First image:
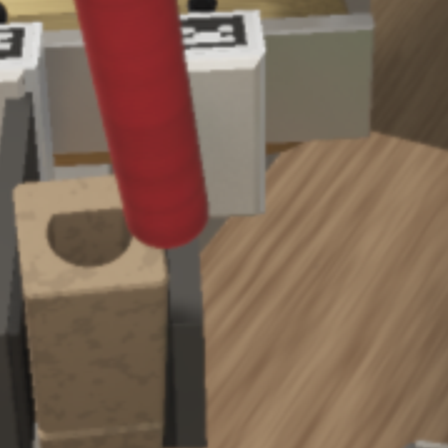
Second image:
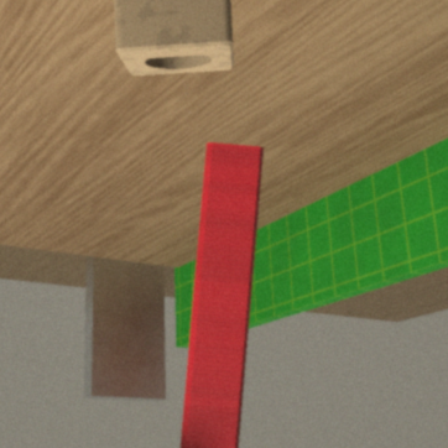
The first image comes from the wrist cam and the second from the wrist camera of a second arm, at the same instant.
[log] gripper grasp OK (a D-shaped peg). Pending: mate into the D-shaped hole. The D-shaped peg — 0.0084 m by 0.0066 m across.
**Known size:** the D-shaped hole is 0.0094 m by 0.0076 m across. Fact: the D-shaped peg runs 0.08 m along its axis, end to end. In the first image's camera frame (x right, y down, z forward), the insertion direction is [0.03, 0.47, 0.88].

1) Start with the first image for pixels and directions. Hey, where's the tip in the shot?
(167, 213)
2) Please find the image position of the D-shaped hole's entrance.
(89, 231)
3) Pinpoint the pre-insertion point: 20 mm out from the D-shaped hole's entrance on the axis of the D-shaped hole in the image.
(85, 107)
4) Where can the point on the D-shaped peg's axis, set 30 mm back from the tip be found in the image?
(128, 11)
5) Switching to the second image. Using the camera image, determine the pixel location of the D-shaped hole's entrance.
(178, 61)
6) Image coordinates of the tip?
(235, 145)
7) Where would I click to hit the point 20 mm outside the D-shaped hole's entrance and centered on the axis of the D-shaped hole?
(184, 204)
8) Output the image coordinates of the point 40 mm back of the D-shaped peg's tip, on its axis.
(211, 421)
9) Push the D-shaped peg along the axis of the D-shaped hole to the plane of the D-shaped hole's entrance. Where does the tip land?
(231, 69)
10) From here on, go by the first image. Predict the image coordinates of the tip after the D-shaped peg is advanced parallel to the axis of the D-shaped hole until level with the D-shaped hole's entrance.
(165, 278)
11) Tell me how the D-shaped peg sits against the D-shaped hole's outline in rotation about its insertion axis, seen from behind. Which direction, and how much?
Clockwise, 5 degrees
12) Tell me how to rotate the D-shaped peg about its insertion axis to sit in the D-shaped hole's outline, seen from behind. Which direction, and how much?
Counterclockwise, 5 degrees
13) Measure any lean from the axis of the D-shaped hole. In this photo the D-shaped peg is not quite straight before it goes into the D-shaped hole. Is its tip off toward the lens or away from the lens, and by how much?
Away from the lens, 3°
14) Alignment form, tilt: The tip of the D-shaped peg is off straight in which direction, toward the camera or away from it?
The tip is off straight by 3° away from the camera.
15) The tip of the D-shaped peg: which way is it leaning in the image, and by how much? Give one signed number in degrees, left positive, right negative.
-7°
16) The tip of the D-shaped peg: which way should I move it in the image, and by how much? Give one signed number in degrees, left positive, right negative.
7°
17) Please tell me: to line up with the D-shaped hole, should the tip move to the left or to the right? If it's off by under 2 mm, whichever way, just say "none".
left
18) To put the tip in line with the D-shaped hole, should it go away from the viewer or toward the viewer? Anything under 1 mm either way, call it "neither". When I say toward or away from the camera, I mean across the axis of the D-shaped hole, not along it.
away
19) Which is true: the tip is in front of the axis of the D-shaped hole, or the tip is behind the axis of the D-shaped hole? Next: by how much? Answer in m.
in front, 0.0062 m
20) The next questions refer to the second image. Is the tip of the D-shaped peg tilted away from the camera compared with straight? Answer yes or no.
no
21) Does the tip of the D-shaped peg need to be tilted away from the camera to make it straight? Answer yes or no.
yes
